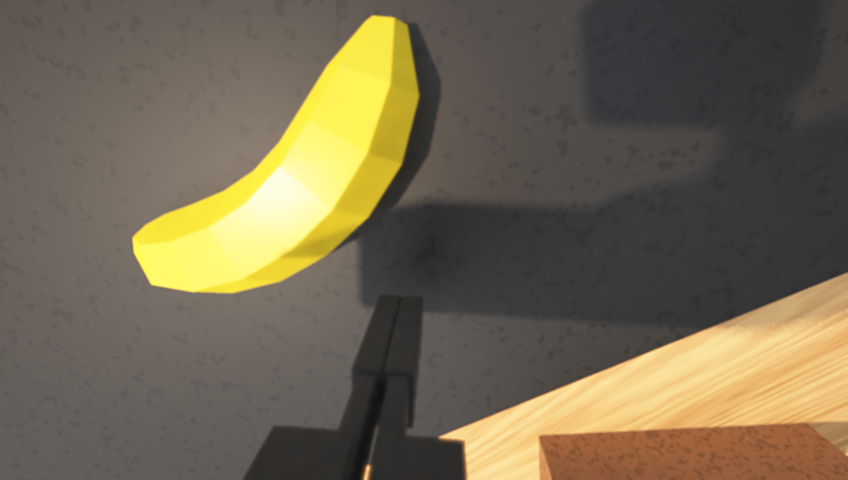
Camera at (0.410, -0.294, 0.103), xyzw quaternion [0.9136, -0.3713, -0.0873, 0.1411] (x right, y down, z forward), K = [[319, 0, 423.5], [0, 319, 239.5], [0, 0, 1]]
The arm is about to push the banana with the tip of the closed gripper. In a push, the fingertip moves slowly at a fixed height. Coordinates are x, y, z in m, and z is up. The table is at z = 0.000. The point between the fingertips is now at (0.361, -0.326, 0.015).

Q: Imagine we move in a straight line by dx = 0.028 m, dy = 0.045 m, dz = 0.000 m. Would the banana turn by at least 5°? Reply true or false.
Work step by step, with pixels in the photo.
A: The push goes from (401, 318) to (354, 153).
In the photo, it goes mostly up.
The center of mass is at (281, 199). Projected to the push's height, it's at (277, 201).
The push's line passes right of the center of mass.
Pushing up, right of the center of mass, turns it counterclockwise.
Answer: true

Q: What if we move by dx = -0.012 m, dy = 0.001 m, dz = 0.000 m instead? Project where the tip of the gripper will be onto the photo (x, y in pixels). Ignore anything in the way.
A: (374, 338)

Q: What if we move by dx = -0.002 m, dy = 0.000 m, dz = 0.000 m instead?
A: (397, 320)

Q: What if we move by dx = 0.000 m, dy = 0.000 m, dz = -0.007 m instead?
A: (404, 308)
